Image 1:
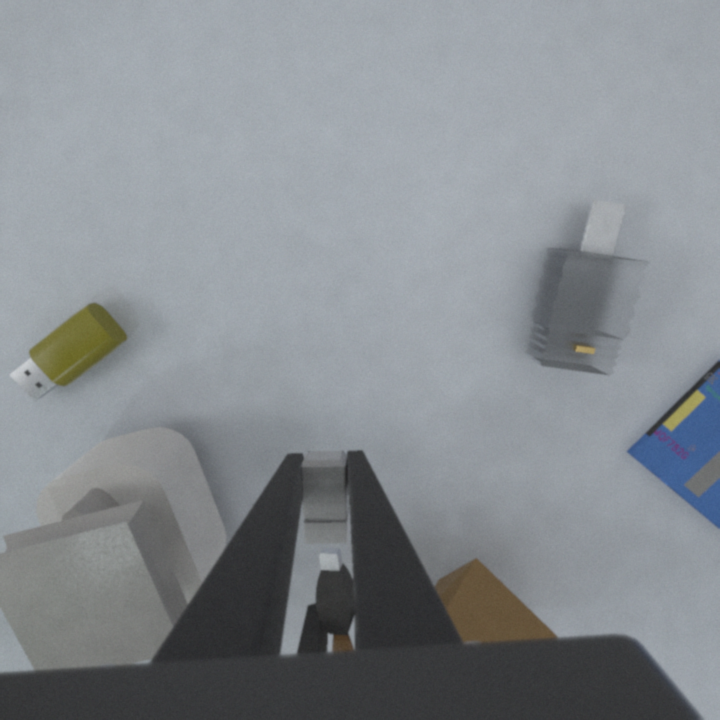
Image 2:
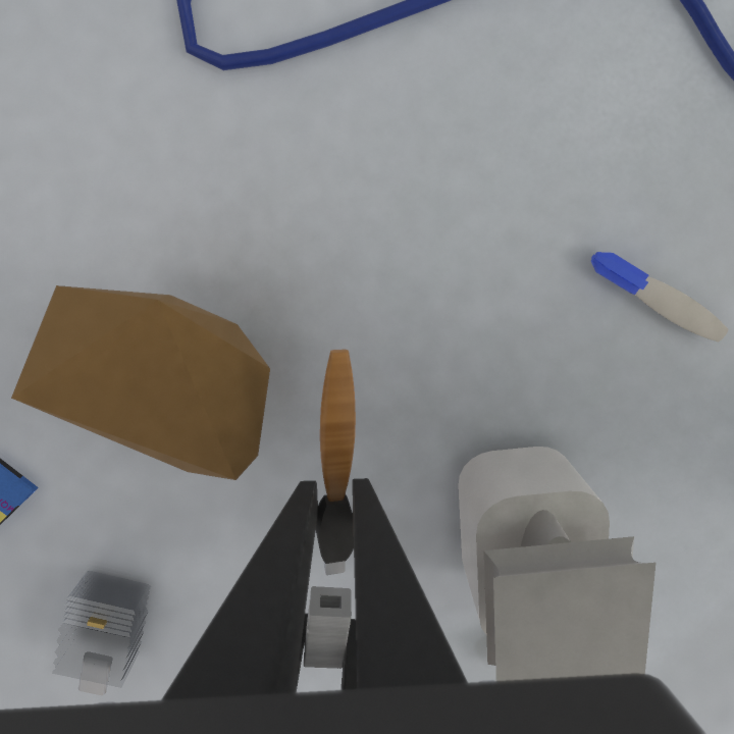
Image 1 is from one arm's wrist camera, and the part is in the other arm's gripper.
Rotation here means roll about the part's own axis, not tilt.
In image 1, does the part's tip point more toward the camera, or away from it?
Toward
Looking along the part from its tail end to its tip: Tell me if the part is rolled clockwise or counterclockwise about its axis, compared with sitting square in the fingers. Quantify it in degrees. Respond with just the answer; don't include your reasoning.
Counterclockwise, 11.1°
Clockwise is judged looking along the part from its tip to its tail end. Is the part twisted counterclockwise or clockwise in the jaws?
Clockwise
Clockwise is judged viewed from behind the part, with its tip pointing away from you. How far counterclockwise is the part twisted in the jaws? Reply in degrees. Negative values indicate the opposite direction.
11.1
